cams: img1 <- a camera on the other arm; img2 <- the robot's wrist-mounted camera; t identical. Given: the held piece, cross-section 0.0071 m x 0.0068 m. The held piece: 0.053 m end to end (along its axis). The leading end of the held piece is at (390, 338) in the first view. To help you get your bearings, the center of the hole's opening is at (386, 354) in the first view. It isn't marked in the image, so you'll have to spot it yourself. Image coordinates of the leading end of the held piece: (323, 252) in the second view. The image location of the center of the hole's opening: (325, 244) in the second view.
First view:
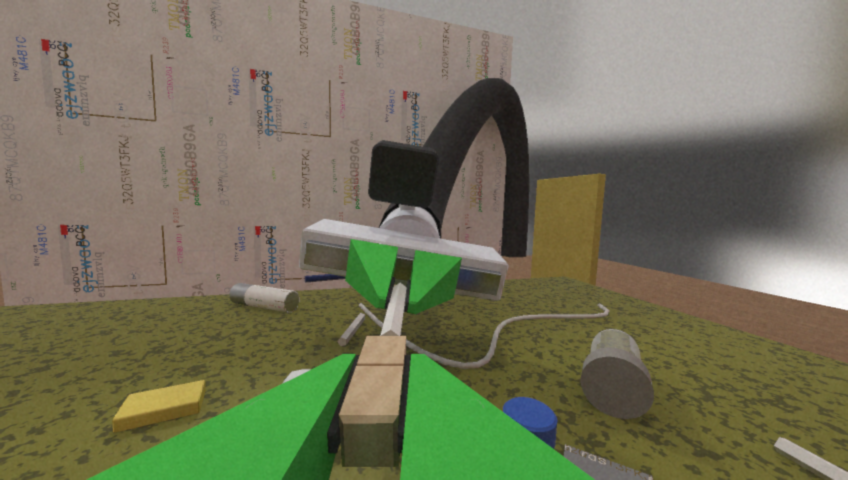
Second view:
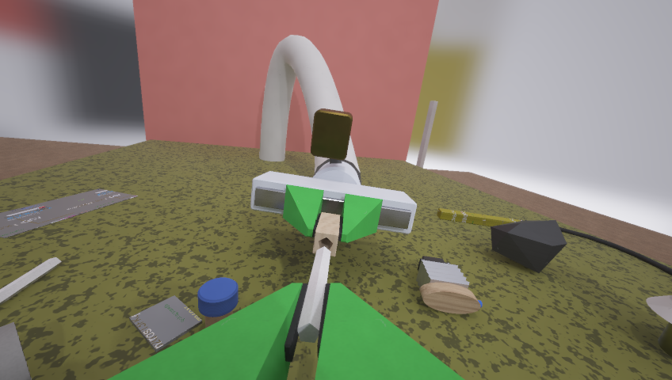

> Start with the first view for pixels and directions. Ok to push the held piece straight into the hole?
Not yet. Twist the held piece 3° clockwise, as seen from its rear end. Then guide it straight in.
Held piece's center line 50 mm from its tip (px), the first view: (399, 291)
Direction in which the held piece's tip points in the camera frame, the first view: [0.01, 0.19, -0.98]
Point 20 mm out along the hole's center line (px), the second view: (322, 262)
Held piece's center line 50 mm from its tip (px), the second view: (309, 325)
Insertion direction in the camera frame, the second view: [0.04, -0.21, 0.98]
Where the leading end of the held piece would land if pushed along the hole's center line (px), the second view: (325, 244)
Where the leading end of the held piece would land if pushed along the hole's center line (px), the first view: (387, 354)
